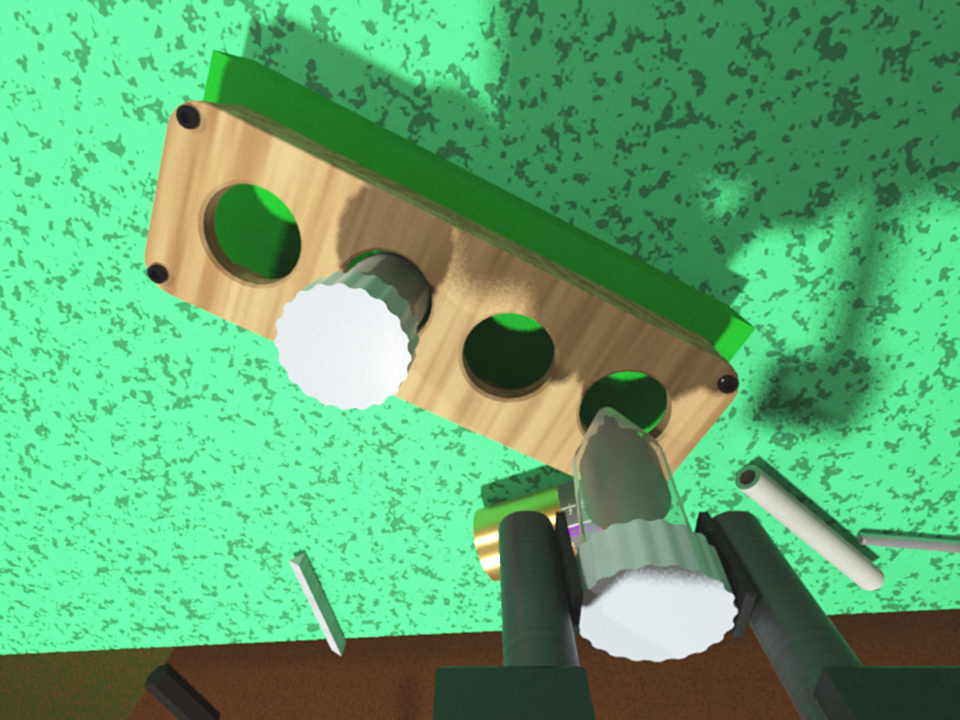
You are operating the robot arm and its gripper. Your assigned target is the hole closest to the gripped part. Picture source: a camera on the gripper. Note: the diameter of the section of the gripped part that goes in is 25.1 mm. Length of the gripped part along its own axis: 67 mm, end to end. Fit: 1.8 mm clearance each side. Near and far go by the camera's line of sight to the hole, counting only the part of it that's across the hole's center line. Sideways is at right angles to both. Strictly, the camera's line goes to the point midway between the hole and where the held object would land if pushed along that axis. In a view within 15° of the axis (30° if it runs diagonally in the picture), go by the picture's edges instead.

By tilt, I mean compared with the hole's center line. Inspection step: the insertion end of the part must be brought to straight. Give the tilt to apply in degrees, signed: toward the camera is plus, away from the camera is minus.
-5°
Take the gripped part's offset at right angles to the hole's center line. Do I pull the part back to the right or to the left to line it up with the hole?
right
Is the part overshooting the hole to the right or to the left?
left
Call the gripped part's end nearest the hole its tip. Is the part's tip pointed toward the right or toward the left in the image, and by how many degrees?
Toward the right, 2°
